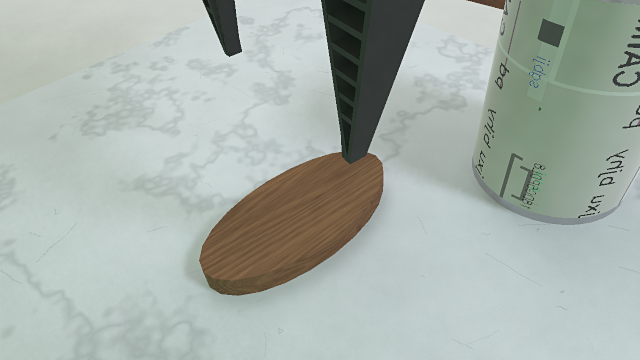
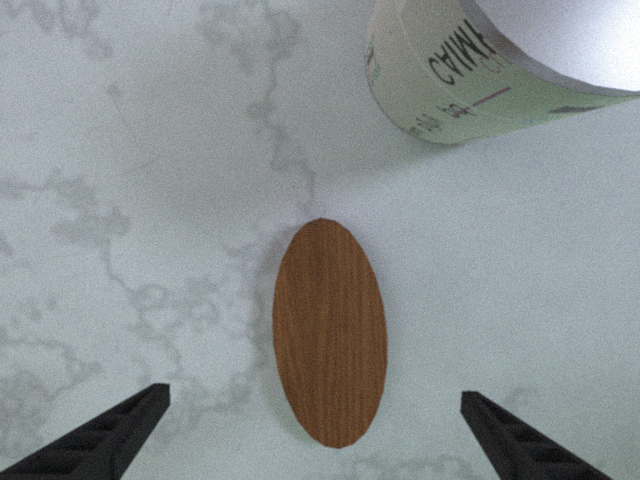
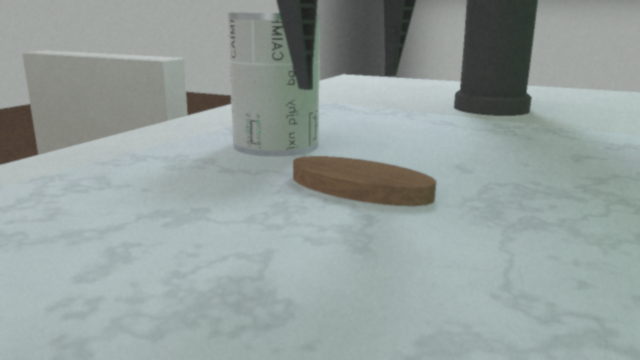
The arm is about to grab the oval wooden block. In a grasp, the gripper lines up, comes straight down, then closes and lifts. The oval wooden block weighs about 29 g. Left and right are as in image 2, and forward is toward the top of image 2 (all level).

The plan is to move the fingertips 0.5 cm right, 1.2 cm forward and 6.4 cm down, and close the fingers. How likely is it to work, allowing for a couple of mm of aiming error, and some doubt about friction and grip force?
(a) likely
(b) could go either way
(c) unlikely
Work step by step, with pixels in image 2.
Open fingertips: [232, 294] and [425, 299]
Their height above the table: 0.6 cm
Way in: clear.
The fingers overlap it by 0.6 cm from their tips.
Width at the pads: 4.7 cm
Once gripped, the pads press on it about 5° from head-on.
Weight: about 29 g
Center of mass: [329, 334], 1.7 cm horizontally from the middle of where it's gripped
The pads can hold that.
Answer: a
